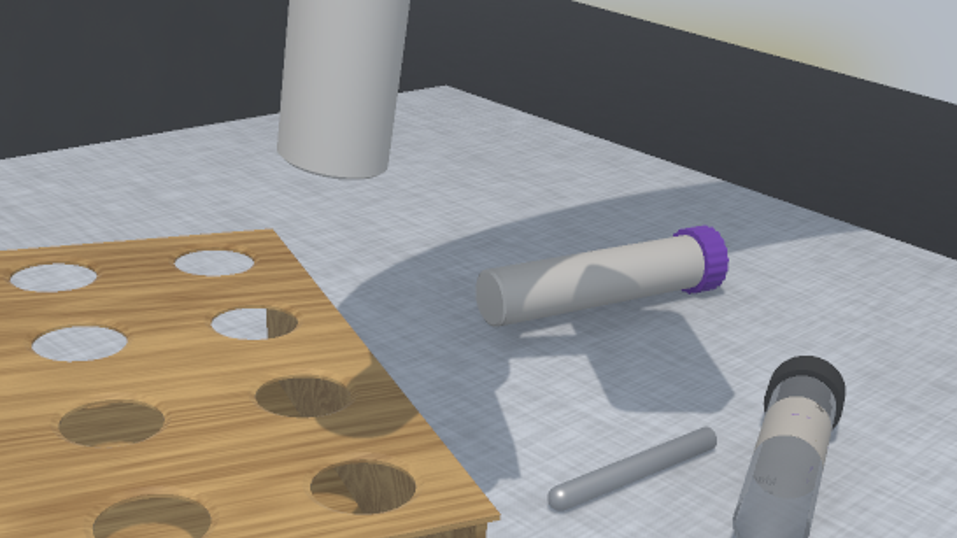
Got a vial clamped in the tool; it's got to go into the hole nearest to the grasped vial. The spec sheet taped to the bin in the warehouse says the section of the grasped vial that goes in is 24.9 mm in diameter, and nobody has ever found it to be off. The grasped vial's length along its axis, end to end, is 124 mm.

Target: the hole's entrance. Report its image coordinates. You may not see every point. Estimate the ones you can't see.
[363, 482]
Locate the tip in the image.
[332, 161]
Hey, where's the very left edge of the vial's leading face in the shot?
[282, 153]
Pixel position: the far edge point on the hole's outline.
[362, 456]
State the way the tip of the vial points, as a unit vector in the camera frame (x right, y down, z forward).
[-0.21, 0.82, 0.53]
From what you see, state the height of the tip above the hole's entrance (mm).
81.2 mm
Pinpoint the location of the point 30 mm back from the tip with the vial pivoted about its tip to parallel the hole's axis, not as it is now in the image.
[330, 23]
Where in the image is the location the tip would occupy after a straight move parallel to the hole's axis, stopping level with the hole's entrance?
[337, 467]
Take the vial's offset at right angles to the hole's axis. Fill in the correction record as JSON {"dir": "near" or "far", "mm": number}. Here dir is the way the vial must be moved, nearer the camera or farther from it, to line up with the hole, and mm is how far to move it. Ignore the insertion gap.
{"dir": "near", "mm": 7.6}
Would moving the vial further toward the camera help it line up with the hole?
Yes
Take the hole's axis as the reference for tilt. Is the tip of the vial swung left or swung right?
It's swung left.
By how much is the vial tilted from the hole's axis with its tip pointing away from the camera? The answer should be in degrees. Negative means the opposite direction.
1
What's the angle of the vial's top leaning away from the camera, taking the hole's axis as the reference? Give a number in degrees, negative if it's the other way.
-1
